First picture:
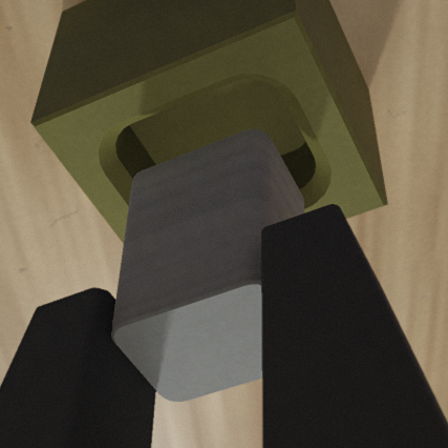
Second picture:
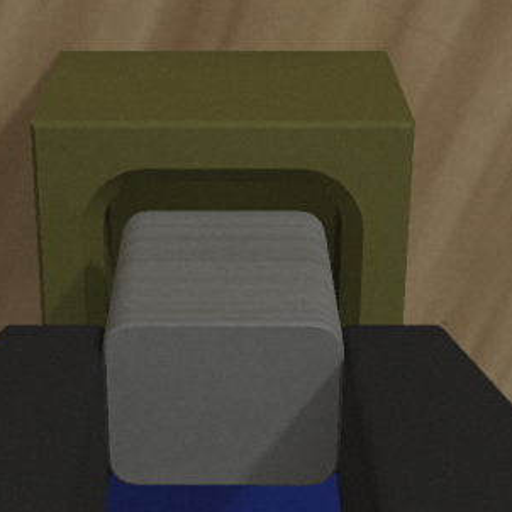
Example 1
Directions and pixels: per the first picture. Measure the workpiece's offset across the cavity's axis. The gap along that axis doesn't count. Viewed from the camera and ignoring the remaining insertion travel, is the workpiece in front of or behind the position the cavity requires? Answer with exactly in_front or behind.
behind
